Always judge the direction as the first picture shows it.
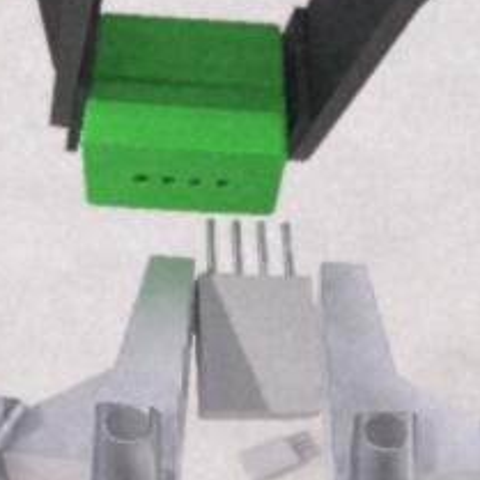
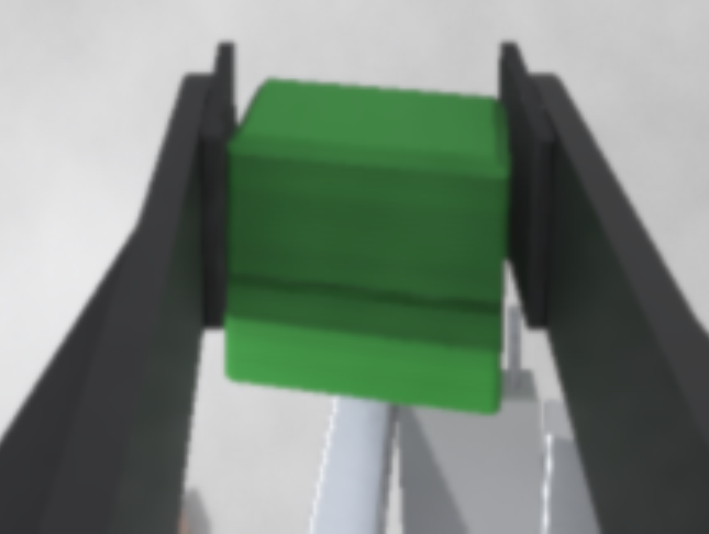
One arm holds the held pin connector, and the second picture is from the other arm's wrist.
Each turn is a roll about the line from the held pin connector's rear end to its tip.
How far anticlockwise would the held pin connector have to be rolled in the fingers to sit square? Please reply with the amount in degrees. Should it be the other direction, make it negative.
+11
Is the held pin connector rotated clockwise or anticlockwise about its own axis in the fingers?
clockwise
